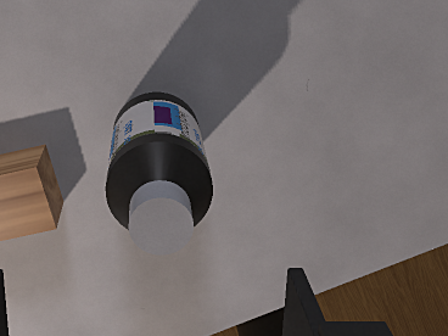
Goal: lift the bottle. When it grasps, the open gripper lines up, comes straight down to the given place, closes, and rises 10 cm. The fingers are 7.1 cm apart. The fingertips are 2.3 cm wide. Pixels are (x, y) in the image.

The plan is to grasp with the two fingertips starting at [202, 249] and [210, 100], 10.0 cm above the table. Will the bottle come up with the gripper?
No
